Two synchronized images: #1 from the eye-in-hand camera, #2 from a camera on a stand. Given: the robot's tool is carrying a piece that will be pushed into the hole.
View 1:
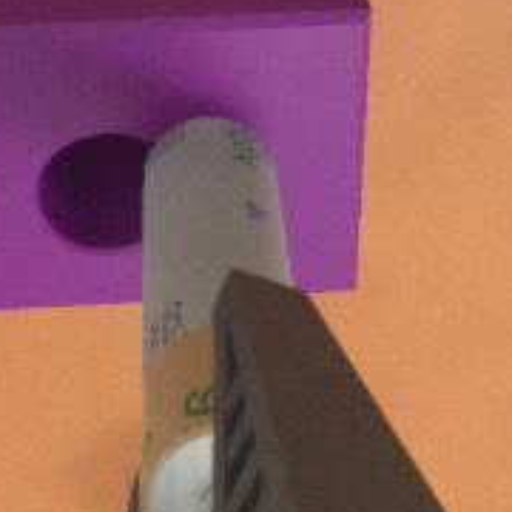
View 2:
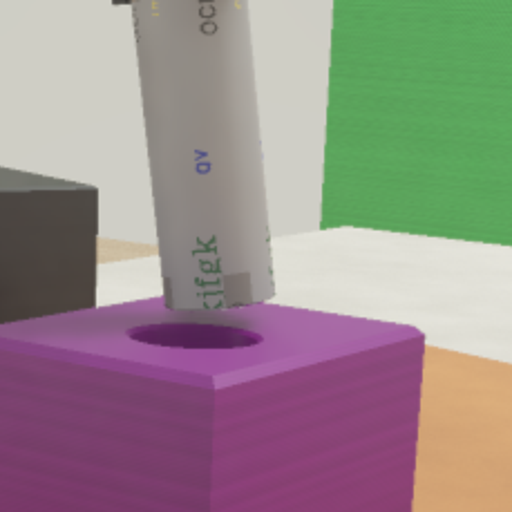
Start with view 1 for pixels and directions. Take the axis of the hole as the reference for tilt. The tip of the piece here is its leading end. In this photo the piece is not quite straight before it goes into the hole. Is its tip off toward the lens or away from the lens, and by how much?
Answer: Away from the lens, 8°
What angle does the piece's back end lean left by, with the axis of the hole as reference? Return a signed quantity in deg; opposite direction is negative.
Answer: 3
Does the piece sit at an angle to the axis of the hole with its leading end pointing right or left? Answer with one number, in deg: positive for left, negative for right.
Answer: -3
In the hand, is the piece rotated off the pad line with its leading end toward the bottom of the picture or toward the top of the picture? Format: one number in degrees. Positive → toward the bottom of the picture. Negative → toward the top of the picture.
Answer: 0
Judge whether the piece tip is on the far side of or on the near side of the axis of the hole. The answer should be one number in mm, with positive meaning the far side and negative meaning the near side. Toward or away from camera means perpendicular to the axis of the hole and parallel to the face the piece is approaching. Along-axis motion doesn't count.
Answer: -4
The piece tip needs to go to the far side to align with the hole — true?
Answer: yes
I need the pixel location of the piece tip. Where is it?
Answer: [209, 174]
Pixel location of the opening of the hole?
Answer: [108, 195]
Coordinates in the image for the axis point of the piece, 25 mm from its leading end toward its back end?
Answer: [216, 274]
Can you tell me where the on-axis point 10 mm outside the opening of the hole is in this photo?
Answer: [111, 240]
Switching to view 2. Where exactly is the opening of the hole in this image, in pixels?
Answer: [194, 335]
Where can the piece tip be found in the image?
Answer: [220, 302]
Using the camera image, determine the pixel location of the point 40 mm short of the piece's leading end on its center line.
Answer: [194, 50]
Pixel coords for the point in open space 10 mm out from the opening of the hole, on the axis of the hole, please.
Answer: [196, 271]
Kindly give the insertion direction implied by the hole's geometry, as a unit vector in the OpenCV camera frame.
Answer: [-0.05, 0.96, 0.29]
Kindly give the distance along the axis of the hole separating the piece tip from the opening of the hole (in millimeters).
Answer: 3 mm
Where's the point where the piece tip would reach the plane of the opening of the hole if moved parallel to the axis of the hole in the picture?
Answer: [219, 320]
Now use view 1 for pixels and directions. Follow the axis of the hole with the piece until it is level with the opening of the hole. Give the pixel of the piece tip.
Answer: [207, 161]
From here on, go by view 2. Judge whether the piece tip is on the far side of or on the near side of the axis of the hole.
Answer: far side
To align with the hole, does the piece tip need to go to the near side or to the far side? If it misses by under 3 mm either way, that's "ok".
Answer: near side
